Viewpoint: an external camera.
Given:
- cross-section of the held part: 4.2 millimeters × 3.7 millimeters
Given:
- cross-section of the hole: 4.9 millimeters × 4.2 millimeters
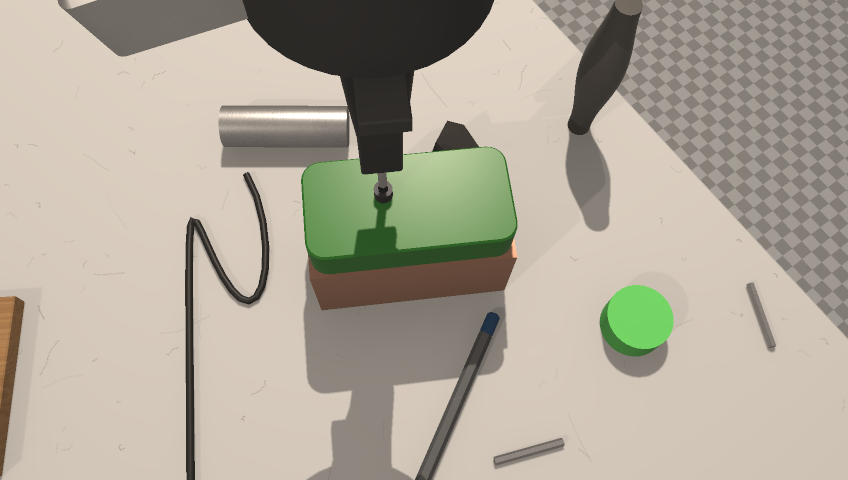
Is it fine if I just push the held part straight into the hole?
Yes. It's lined up and straight, so push it straight in.
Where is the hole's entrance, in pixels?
[383, 188]
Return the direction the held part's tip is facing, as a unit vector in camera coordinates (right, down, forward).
[-0.03, 0.37, 0.93]
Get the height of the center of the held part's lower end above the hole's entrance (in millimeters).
4.5
